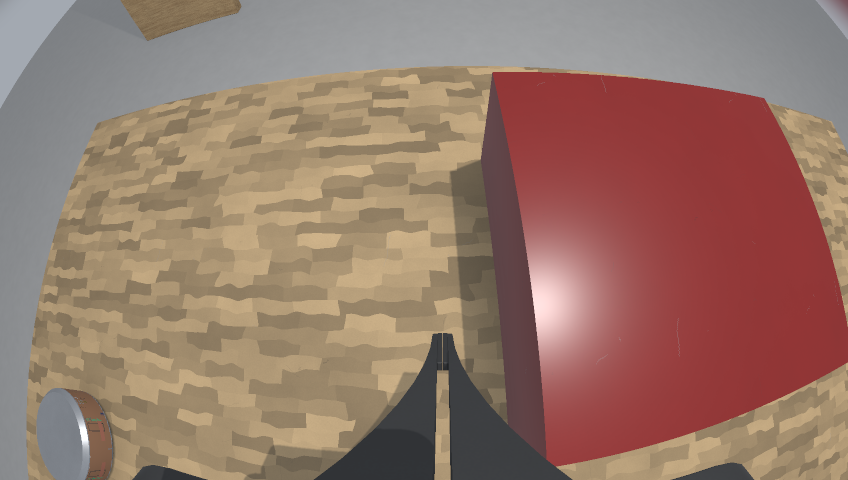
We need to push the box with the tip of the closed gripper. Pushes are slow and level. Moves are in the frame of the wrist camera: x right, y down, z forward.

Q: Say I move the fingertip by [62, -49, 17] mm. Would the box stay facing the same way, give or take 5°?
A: No

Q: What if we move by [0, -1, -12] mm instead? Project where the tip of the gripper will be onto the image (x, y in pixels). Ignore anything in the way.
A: [443, 341]

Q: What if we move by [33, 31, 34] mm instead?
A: [499, 374]

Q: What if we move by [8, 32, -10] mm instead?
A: [461, 410]

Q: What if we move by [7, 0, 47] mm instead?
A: [451, 315]

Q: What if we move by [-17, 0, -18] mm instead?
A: [402, 348]

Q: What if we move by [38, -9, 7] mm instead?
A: [522, 311]

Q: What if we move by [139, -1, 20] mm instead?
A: [677, 311]

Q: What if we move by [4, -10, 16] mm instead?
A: [448, 307]
